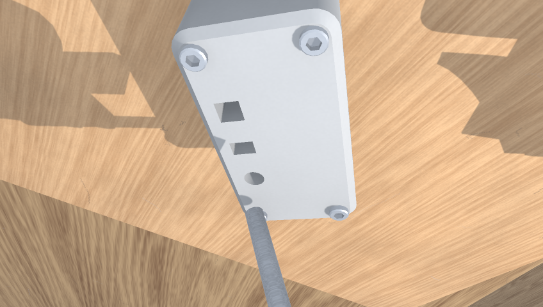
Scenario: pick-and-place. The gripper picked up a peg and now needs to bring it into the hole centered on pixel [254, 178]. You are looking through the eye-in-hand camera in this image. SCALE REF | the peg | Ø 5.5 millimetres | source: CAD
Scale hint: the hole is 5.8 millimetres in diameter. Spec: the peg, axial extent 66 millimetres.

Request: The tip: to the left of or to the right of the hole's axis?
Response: right
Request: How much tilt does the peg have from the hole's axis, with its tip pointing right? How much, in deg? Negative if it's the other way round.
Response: -18
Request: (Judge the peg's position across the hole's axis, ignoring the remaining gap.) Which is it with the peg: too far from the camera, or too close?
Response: Too far from the camera, 10.7 mm.
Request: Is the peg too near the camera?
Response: No
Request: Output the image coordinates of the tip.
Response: [254, 212]
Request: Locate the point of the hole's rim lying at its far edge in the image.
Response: [253, 184]
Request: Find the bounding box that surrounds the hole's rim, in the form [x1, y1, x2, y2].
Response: [244, 172, 264, 184]
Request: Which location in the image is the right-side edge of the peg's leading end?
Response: [262, 211]
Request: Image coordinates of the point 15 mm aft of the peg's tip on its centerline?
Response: [265, 255]
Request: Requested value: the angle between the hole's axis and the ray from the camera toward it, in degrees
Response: 52°
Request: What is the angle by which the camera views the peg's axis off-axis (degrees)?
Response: 54°
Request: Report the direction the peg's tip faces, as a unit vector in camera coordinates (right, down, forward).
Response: [-0.24, -0.68, 0.69]
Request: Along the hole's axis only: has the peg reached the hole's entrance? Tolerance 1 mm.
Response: no
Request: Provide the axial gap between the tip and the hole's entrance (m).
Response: 0.0044 m
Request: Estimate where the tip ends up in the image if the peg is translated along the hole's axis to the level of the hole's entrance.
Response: [255, 200]
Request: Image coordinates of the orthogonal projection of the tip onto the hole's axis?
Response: [252, 190]
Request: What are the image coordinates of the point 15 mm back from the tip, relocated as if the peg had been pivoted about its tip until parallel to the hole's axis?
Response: [248, 258]
